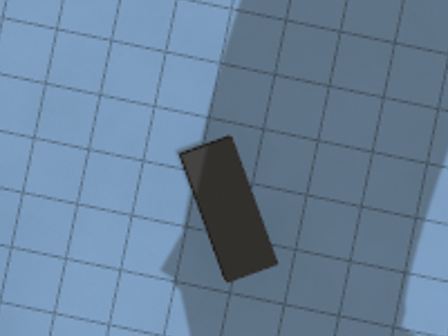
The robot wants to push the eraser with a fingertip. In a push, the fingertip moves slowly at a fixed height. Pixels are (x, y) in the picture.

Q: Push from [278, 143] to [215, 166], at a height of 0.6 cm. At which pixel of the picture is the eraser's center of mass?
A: [227, 208]

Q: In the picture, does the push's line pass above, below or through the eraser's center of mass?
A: Above it

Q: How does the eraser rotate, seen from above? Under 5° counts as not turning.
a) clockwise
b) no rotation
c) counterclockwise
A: c
